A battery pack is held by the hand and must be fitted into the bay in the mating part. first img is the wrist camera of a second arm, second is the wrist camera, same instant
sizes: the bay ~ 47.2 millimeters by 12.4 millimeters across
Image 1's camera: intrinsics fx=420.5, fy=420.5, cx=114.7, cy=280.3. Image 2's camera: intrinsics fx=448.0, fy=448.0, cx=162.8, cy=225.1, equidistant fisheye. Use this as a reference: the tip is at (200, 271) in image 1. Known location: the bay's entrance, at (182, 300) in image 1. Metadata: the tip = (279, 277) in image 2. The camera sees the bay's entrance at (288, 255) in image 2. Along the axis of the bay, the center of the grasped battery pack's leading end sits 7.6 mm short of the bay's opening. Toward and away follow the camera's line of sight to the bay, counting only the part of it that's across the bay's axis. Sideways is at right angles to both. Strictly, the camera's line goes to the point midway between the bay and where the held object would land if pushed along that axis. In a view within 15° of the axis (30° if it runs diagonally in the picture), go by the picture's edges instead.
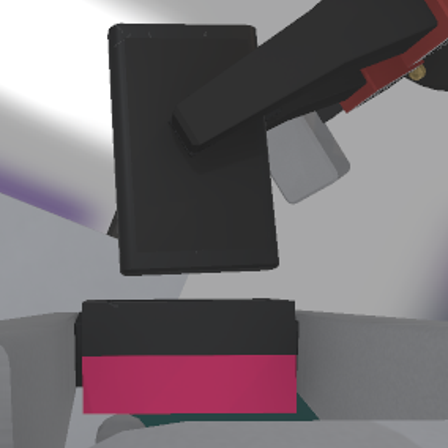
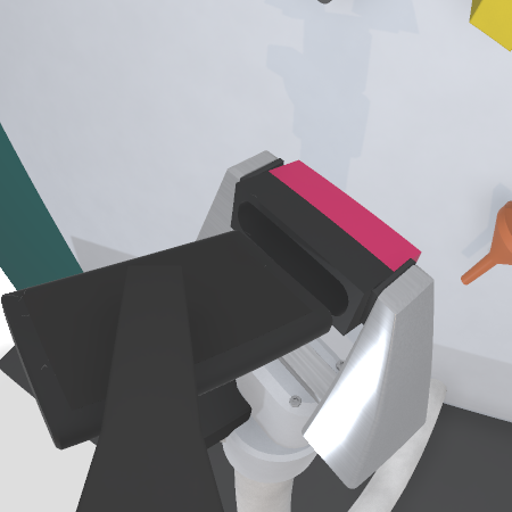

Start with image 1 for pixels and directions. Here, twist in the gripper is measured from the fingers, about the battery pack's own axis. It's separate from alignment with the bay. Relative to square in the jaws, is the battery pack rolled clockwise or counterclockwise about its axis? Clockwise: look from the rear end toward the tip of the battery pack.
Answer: counterclockwise
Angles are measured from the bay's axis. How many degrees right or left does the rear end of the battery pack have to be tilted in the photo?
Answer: 3.5° right.
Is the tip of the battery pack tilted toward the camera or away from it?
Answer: toward
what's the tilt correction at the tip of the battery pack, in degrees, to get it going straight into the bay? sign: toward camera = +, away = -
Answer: -5.8°
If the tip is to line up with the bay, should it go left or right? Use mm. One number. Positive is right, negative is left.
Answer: -4.6
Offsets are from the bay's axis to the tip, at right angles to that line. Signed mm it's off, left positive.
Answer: -4.6 mm
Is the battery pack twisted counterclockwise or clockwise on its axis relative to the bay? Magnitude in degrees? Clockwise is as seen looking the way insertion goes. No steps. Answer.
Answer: 5.3 degrees counterclockwise
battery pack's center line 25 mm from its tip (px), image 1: (193, 181)
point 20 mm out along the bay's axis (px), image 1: (182, 225)
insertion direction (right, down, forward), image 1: [0.01, 1.00, -0.01]
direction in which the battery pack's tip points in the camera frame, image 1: [0.05, 0.99, -0.12]
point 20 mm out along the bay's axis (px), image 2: (233, 283)
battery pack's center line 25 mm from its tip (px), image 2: (202, 306)
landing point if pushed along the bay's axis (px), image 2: (298, 266)
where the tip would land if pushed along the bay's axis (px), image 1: (200, 300)
